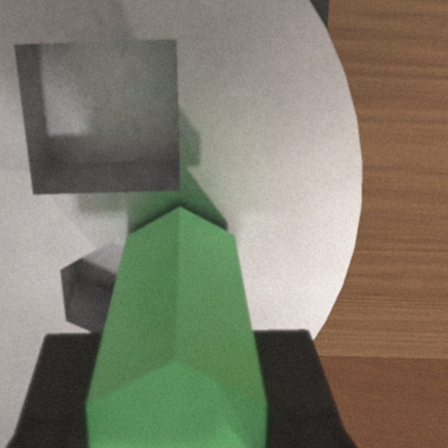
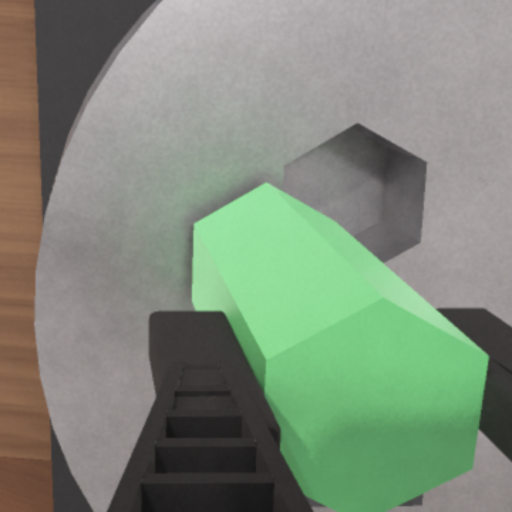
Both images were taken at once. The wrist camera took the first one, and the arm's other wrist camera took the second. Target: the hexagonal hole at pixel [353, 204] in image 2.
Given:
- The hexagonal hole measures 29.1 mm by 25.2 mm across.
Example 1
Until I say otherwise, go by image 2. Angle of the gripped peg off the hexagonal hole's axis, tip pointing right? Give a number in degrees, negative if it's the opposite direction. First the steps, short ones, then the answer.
Tip at (262, 261)
50 mm back along its center line: (344, 377)
If it were straight, that would be at (335, 357)
The difference has a component of 10.9 px right
At about 8.01 px/mm, that's 10.9 / 8.01 = 1.4 mm
Its rear end leans asin(1.4 / 50) = 2° that way, so its tip points left
=> -2
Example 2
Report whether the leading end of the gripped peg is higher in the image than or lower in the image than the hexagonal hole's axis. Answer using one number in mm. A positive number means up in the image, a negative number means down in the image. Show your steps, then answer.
Tip at (262, 261), hexagonal hole at (353, 204)
Gap along the axis ≈ 3.0 mm
Pushed straight in, it lands at (259, 257)
Its miss has a component of 53.5 px down in the image
Scale that way ≈ 5.42 px/mm
Offset = 53.5 / 5.42 = 9.9 mm
=> -9.9
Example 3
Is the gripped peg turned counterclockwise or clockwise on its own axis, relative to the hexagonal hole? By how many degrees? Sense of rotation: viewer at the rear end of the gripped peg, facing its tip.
Clockwise, 1°
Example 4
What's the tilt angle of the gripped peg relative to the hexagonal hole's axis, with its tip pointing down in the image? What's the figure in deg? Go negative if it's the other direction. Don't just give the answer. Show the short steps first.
Tip at (262, 261)
50 mm back along its center line: (344, 377)
If it were straight, that would be at (335, 357)
The difference has a component of 20.6 px down in the image
At about 7.5 px/mm, that's 20.6 / 7.5 = 2.7 mm
Its rear end leans asin(2.7 / 50) = 3° that way, so its tip points up in the image
=> -3
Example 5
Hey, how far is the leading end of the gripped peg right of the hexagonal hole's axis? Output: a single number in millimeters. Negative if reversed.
-16.2
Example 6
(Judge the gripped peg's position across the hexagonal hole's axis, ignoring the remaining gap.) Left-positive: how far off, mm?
16.2 mm
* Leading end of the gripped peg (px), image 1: (180, 264)
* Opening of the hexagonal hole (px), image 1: (114, 294)
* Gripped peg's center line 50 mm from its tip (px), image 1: (177, 400)
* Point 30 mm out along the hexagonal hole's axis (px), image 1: (102, 373)
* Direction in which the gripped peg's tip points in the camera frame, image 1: [0.03, -0.34, 0.94]
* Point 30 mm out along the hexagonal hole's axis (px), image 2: (410, 241)
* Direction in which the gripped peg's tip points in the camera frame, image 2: [0.00, -0.32, 0.95]
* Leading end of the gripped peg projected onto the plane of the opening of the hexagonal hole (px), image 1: (180, 258)
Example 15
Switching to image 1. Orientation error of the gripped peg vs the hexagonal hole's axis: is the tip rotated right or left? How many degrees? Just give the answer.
Right, 2°
